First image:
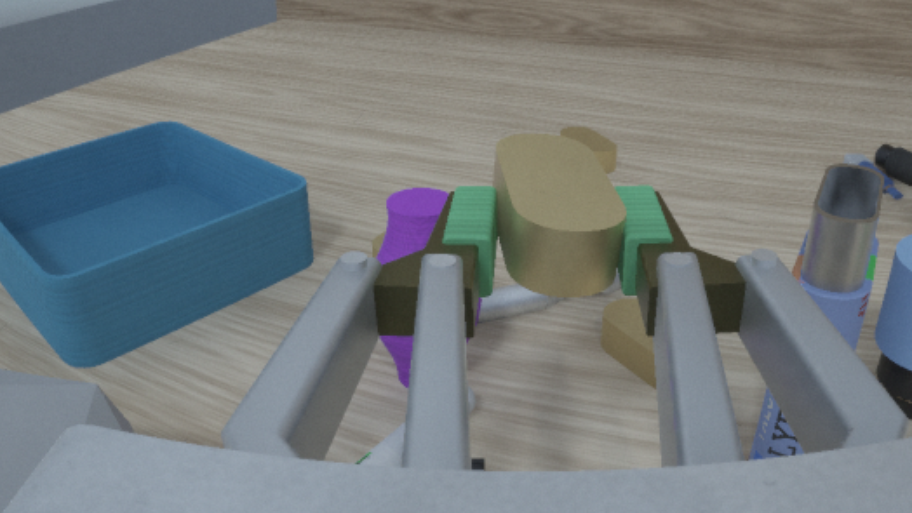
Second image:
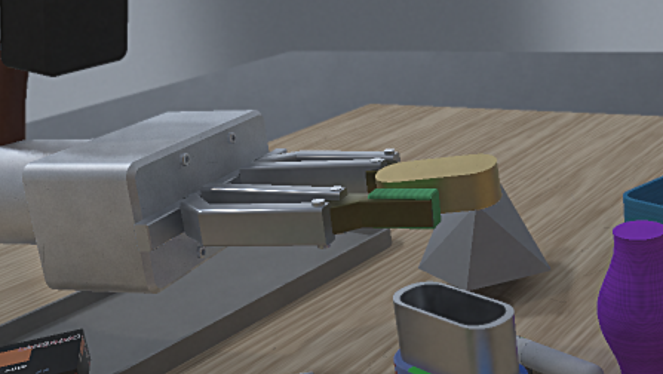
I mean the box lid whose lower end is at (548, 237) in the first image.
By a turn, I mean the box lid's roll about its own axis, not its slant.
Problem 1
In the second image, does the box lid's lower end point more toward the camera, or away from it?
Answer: away
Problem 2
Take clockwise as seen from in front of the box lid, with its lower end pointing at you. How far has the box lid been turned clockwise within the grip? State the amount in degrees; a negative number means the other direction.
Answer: 9
